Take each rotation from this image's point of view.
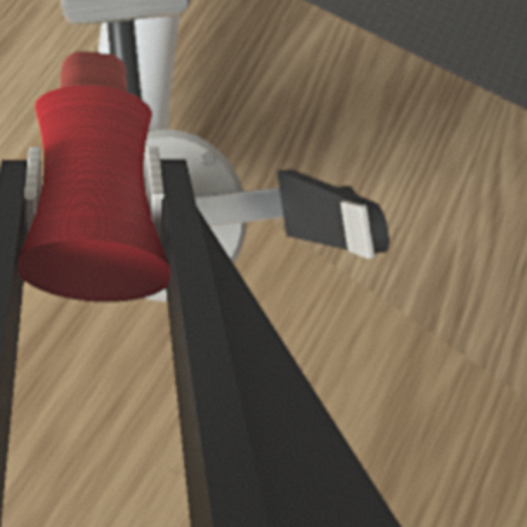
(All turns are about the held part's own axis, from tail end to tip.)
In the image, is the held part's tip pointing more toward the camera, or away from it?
away
